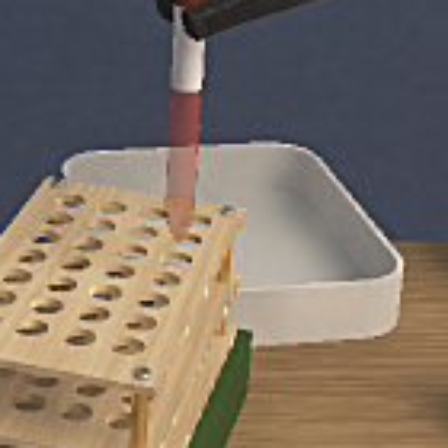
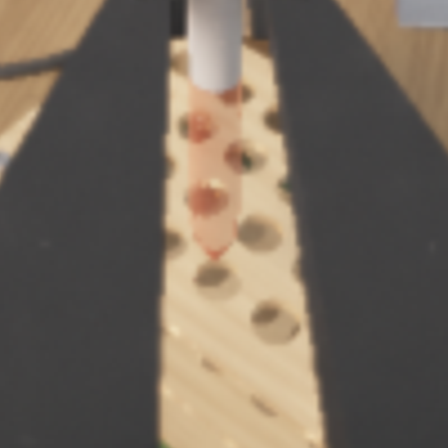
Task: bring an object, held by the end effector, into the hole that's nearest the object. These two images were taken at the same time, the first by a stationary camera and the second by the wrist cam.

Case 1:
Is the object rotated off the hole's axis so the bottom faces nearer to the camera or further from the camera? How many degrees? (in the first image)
1° nearer
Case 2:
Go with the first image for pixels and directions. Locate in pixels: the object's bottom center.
x=177, y=241
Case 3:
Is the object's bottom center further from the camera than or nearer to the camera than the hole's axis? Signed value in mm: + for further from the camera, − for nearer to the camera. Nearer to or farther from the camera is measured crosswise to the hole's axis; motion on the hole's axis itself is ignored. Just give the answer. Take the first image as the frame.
1
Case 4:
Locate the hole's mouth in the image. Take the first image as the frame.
x=164, y=279
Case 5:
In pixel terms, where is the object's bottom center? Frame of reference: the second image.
x=214, y=256
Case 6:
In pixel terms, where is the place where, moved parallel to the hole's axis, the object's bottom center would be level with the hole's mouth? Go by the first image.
x=175, y=278
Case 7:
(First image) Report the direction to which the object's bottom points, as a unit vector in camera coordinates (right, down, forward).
[-0.02, 0.93, 0.36]
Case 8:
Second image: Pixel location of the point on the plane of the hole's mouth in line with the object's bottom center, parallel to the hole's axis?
x=215, y=295
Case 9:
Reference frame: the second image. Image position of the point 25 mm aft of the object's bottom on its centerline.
x=215, y=172
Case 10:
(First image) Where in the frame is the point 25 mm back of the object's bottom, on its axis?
x=181, y=167
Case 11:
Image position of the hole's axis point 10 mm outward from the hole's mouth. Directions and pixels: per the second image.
x=217, y=250
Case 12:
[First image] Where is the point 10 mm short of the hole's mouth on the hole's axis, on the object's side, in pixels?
x=166, y=250
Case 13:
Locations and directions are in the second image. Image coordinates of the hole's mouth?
x=218, y=280
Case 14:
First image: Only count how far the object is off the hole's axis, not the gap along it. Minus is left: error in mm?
3 mm
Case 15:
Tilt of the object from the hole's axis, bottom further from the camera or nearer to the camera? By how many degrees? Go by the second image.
0°
